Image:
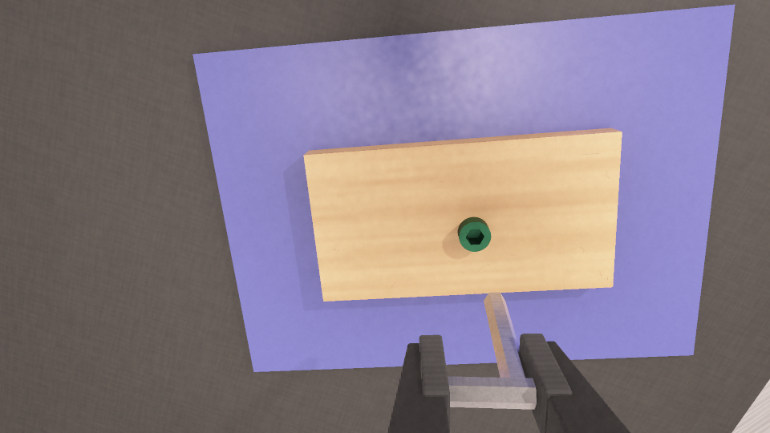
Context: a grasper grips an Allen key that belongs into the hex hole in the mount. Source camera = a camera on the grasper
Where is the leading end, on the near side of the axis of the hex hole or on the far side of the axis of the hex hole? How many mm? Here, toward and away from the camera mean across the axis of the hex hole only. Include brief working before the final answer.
Leading end at (494, 300), hex hole at (475, 237)
Gap along the axis ≈ 43.7 mm
Pushed straight in, it lands at (475, 241)
Its miss has a component of 4.2 px to the far side
Scale that way ≈ 2.72 px/mm
Offset = 4.2 / 2.72 = 1.5 mm
Answer: Far side, 1.5 mm
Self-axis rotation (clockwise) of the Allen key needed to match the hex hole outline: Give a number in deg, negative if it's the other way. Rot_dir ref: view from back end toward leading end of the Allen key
-3
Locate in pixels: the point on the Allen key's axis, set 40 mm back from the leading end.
(520, 401)
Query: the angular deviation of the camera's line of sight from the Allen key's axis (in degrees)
28°
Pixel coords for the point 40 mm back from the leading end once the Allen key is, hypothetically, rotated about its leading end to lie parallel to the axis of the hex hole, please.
(527, 401)
